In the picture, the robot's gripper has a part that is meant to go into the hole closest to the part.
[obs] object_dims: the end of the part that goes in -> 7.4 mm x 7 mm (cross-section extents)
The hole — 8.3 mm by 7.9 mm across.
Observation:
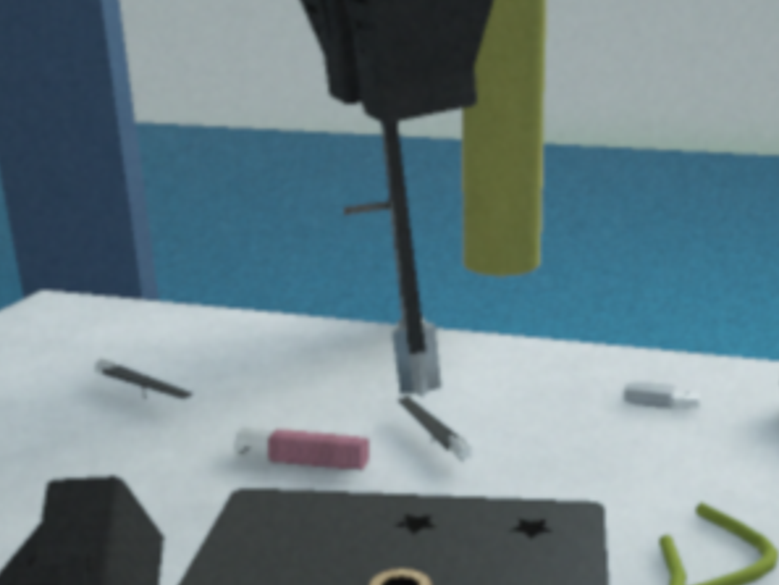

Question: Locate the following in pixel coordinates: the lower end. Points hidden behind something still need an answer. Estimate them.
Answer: (420, 388)
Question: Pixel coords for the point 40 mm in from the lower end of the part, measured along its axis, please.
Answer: (392, 154)
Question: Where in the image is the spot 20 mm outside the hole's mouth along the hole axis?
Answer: (413, 423)
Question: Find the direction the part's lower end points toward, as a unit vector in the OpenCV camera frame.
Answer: [0.08, 0.84, 0.53]
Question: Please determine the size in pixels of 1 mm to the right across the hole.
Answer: 5.4
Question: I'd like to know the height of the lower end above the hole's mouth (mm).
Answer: 27.1 mm
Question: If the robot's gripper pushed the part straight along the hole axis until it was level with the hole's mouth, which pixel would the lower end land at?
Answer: (422, 527)
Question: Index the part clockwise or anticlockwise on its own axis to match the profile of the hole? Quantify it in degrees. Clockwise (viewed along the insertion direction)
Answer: Hard to tell from this view: probably between 23.0 degrees clockwise and 6.0 degrees anticlockwise. A closer look or another angle would help.
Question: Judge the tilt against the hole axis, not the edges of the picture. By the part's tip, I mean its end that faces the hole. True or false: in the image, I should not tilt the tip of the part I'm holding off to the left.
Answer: False
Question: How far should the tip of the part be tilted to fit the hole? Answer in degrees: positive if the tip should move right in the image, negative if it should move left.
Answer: -5.0°
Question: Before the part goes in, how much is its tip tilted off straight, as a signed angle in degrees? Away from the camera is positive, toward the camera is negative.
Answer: +4.4°
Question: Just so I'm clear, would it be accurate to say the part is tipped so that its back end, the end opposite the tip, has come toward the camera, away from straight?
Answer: Yes
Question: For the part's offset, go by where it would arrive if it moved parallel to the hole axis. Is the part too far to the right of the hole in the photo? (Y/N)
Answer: Y
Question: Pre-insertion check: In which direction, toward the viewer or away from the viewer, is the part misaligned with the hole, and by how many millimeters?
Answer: Toward the viewer, 1.6 mm
